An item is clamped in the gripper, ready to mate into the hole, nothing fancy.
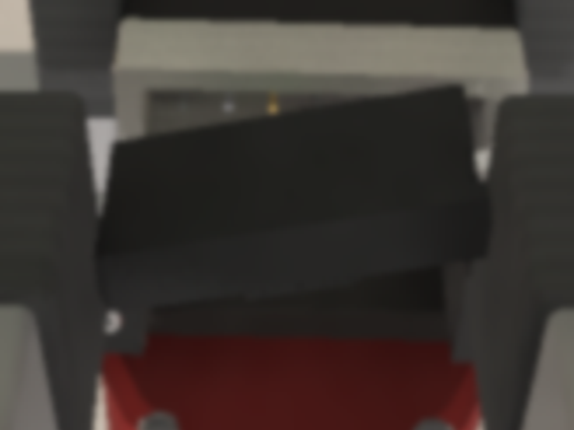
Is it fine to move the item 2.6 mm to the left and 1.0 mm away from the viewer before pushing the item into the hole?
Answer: No. That move goes the wrong way. Turn the item 15° clockwise, as seen from its tail end. Shift the item 2.6 mm to the right and 1.0 mm away from the viewer. Then slide it straight in.
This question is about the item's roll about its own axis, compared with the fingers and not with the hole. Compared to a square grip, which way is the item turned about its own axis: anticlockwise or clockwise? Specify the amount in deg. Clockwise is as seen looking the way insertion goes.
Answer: 14° anticlockwise
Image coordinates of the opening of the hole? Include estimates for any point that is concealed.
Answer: (318, 121)
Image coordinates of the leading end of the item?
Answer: (290, 137)
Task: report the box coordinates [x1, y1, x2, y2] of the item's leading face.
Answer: [109, 79, 473, 189]
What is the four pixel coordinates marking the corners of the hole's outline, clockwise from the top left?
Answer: (140, 88), (499, 97), (489, 152), (143, 143)
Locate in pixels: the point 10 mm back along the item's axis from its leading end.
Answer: (289, 217)
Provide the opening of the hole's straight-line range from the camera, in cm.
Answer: 12.6 cm
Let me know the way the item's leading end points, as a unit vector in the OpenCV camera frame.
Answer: [0.01, -0.70, 0.71]
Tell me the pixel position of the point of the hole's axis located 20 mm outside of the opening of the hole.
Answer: (321, 286)
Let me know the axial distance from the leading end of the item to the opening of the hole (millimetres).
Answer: 3.1
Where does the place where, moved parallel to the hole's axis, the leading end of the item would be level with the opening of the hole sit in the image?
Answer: (290, 113)
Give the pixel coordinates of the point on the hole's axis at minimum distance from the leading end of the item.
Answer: (318, 144)
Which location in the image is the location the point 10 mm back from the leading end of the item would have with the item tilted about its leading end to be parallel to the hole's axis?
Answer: (290, 217)
